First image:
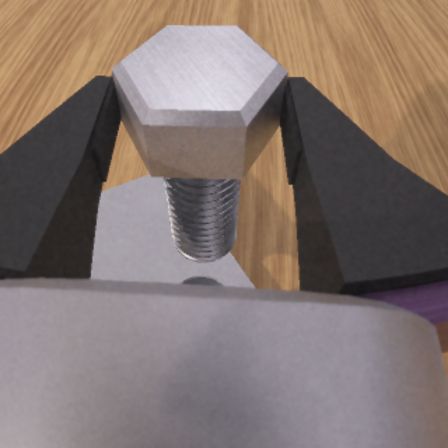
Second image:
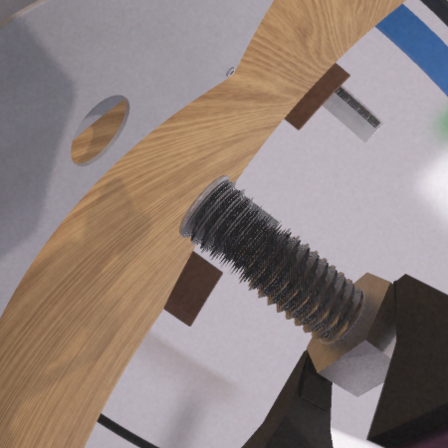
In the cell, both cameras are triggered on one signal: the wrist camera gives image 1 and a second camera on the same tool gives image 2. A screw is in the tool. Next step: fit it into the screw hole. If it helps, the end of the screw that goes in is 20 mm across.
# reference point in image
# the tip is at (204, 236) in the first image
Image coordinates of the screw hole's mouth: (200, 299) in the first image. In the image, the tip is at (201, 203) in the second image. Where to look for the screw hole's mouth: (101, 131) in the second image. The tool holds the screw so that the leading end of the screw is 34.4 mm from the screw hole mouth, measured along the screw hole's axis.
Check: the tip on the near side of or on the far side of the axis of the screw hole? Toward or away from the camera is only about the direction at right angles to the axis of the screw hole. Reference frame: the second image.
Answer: far side

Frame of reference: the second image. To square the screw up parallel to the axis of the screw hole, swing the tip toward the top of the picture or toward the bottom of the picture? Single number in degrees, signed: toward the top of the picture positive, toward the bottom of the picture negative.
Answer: -3

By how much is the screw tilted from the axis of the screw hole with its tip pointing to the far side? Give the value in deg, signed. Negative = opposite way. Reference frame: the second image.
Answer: 1
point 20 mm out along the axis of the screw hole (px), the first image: (197, 275)
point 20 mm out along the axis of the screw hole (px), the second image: (150, 171)
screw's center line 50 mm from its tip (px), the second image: (342, 316)
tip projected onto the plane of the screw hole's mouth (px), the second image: (114, 134)
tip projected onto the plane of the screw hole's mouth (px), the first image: (208, 283)

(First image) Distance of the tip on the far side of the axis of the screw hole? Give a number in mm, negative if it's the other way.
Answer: 6.5

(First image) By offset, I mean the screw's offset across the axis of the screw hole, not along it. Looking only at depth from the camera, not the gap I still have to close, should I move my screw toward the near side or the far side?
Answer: Toward the near side.
